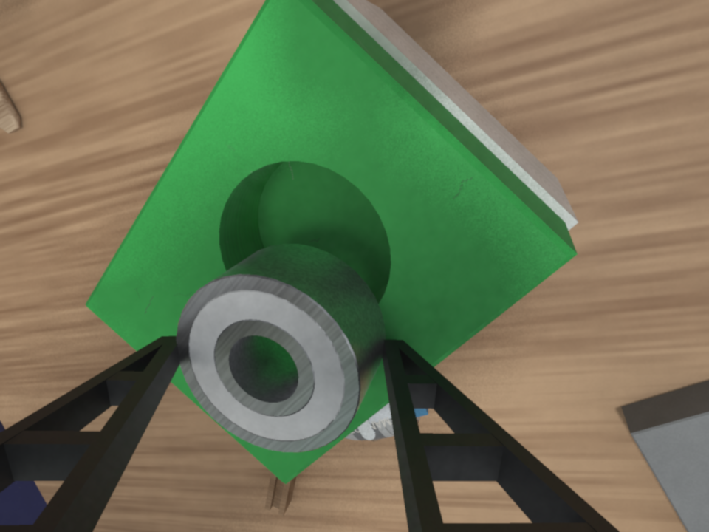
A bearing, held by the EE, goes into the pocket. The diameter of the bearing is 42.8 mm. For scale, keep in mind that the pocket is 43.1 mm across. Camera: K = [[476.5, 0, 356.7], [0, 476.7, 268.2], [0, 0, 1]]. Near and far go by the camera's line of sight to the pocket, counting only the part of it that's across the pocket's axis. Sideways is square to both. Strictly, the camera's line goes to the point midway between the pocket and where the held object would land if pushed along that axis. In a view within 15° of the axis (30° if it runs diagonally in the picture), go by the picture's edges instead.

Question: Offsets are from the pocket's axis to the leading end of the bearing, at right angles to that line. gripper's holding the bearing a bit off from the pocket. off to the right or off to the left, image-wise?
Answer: to the right

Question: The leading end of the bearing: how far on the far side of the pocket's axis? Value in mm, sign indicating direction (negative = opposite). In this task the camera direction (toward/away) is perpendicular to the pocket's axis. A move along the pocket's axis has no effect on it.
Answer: +14.3
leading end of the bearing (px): (301, 325)
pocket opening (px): (300, 254)
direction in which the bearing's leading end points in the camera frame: [0.30, -0.35, 0.89]
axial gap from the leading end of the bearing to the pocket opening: 0.5 mm
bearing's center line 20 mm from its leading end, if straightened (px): (265, 370)
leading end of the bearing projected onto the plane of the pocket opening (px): (302, 324)
